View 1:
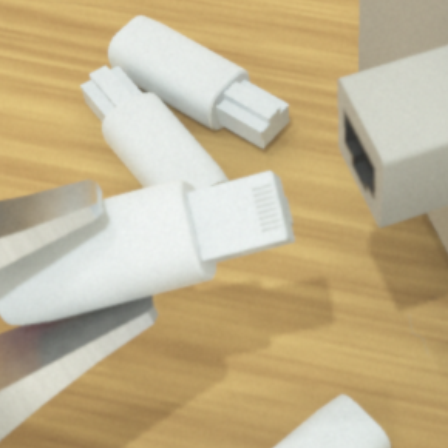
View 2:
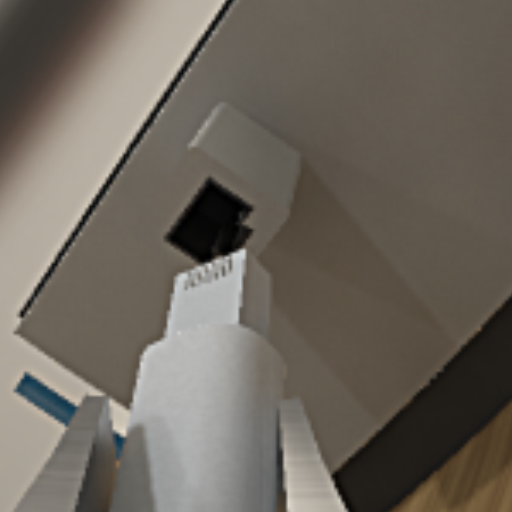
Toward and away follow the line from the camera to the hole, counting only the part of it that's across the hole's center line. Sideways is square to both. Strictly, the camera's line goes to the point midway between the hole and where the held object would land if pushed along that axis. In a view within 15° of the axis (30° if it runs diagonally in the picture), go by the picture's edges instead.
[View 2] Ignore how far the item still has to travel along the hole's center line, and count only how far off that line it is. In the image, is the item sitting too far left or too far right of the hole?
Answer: Right
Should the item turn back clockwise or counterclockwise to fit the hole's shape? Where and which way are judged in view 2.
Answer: counterclockwise
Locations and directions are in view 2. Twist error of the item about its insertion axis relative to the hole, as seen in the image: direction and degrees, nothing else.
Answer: clockwise 25°
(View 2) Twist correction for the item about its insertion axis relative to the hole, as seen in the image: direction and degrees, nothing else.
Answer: counterclockwise 25°
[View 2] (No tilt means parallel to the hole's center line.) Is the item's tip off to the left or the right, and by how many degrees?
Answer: The left, 10°
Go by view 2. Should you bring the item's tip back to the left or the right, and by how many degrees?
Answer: The right, 10°
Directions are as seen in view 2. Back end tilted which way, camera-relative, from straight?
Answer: Away from the camera.
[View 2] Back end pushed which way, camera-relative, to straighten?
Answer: Toward the camera.
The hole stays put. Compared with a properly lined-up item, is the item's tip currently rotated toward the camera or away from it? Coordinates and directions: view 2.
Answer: The tip is rotated 17° toward the camera.
